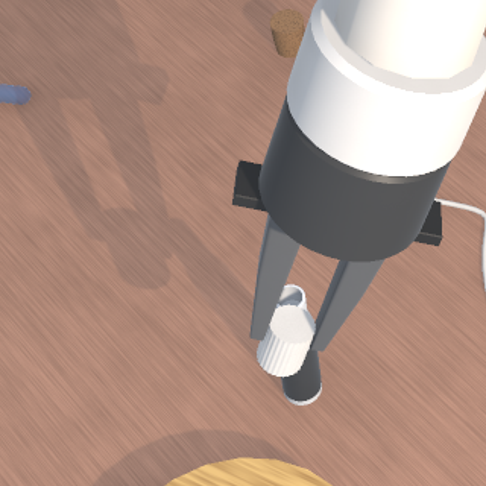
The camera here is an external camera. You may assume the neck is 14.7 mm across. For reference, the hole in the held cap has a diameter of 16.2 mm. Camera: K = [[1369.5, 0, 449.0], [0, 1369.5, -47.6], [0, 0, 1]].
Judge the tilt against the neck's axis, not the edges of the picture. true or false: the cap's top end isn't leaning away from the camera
false
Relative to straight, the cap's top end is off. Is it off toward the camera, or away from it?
away
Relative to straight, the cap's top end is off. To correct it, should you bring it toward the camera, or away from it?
toward
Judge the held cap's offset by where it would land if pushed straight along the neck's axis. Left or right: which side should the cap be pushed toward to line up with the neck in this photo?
right
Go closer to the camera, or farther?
Farther.
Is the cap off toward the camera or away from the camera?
toward the camera
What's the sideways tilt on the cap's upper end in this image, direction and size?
Right, 19.6°
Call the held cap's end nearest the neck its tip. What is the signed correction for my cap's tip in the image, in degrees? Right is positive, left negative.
19.6°
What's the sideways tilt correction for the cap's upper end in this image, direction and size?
Left, 19.6°
